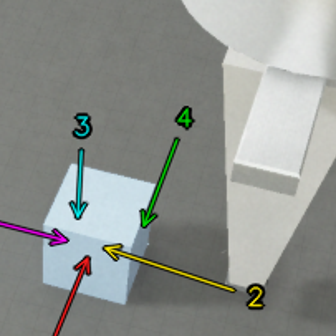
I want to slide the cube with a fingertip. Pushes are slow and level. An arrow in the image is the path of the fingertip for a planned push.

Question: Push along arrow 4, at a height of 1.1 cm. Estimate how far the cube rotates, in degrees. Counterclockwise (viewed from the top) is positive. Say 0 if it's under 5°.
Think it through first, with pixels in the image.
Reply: The push goes from (177, 139) to (144, 225).
In the image, it goes mostly down.
The center of mass is at (98, 234). Projected to the push's height, it's at (97, 239).
The push's line passes right of the center of mass.
Pushing down, right of the center of mass, turns it clockwise.
Answer: -22
